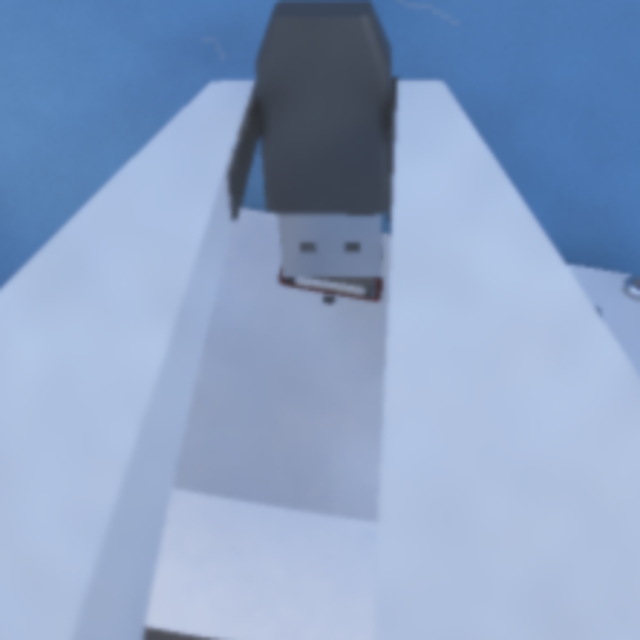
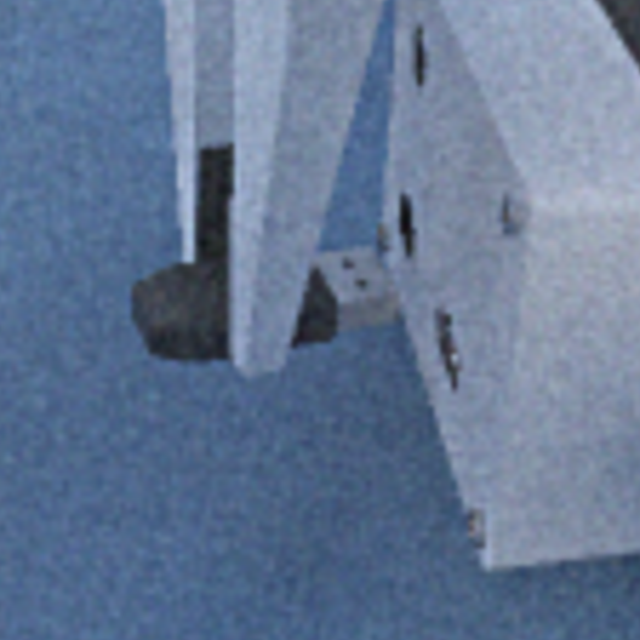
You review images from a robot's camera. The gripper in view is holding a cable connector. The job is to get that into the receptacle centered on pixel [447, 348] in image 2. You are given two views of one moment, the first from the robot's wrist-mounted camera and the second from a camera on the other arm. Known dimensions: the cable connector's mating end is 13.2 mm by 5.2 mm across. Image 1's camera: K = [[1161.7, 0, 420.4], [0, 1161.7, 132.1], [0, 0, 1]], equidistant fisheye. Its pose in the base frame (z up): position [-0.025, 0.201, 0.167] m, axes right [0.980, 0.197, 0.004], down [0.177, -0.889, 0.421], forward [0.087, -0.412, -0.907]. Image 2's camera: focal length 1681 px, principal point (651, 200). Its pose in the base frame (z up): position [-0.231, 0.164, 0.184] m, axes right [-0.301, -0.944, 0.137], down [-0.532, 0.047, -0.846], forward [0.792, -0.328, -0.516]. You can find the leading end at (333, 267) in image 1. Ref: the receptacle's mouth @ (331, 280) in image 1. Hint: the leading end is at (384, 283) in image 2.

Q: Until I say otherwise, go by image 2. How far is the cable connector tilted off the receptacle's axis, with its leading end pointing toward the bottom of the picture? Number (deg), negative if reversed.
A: -5
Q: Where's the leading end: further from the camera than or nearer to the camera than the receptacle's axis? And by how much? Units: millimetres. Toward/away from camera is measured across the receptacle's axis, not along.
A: 8.9 mm nearer
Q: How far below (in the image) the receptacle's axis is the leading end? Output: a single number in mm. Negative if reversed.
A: -11.0
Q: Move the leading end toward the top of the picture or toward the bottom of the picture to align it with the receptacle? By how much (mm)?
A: 11.0 mm down
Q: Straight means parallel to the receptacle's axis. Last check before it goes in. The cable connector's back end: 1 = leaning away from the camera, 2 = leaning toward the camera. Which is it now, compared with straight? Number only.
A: 2
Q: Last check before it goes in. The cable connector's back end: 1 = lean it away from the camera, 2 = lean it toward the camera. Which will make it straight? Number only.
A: 1
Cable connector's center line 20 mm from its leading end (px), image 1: (327, 134)
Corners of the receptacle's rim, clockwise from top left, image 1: (288, 262), (376, 278), (375, 298), (284, 282)
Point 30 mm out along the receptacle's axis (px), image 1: (366, 99)
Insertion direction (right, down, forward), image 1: [-0.20, 0.89, 0.41]
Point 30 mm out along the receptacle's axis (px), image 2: (257, 363)
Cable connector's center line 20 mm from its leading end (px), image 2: (257, 302)
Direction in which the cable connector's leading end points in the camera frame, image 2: [0.86, -0.12, 0.50]
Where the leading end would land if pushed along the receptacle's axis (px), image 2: (455, 278)
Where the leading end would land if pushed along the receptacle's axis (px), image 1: (320, 333)
